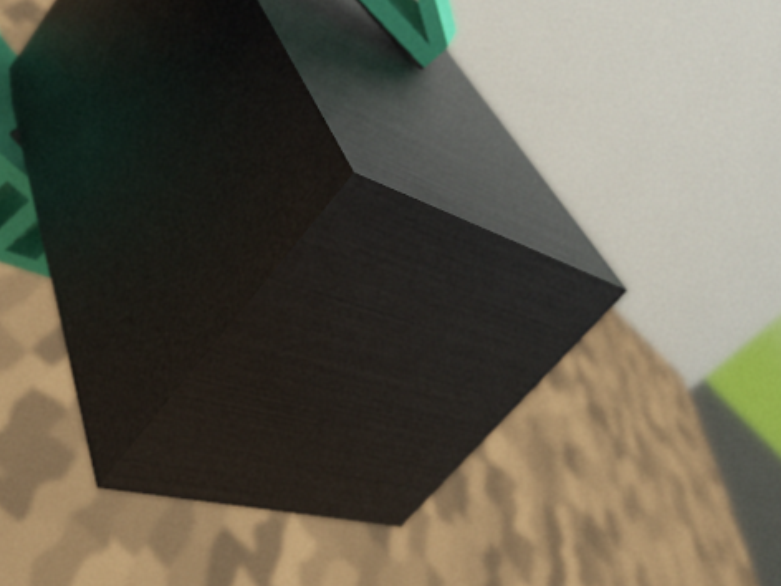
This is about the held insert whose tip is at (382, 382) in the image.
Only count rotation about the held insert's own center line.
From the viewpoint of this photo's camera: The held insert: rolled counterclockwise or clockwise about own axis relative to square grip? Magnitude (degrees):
7° counterclockwise
